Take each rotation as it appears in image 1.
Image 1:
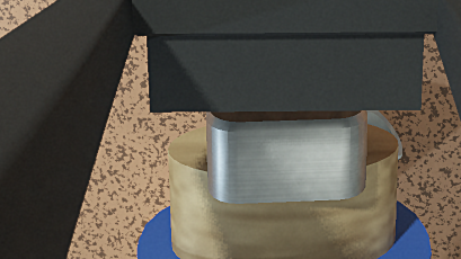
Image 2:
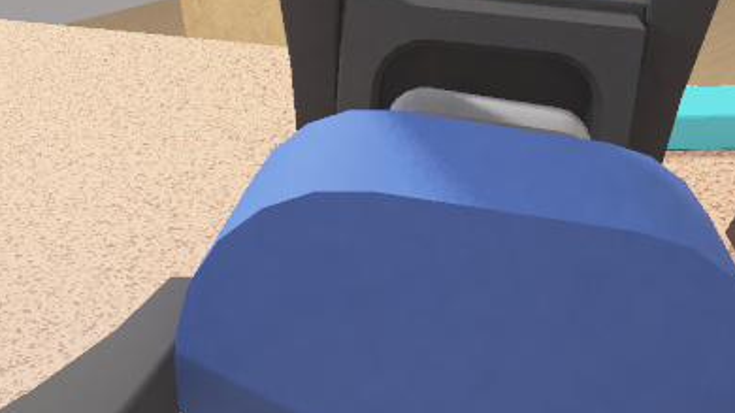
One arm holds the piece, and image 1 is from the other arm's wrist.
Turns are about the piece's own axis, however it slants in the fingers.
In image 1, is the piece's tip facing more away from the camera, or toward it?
toward

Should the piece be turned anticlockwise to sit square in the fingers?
no

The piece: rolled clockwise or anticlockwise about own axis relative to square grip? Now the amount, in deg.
anticlockwise, 8.3°
